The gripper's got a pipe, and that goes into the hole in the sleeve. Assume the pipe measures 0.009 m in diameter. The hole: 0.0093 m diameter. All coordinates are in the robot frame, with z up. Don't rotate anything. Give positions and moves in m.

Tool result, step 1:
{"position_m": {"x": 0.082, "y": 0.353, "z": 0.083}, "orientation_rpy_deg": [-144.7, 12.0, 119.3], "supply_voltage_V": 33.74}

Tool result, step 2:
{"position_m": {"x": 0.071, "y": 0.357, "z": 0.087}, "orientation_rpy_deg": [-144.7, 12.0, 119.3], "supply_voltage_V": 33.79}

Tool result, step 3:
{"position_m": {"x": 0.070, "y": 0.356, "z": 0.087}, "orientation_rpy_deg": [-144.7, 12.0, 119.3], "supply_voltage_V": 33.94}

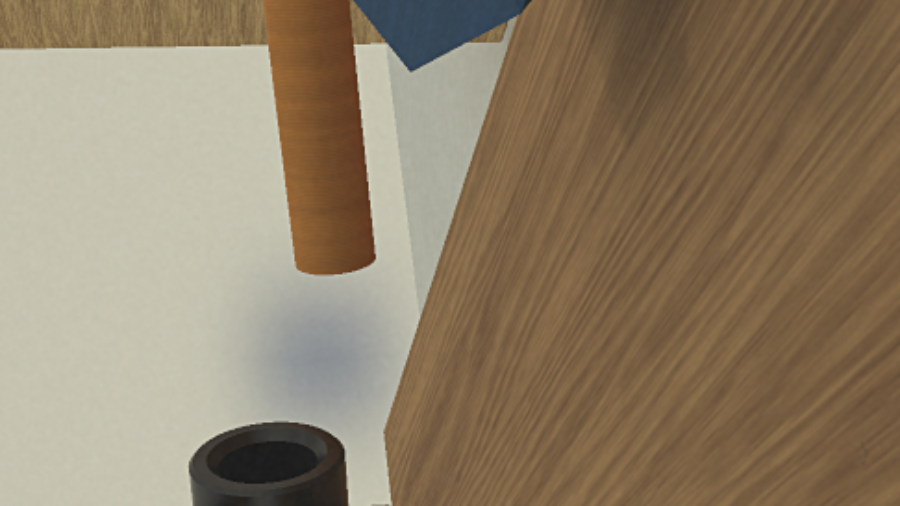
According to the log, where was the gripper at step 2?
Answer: {"x": 0.071, "y": 0.357, "z": 0.087}
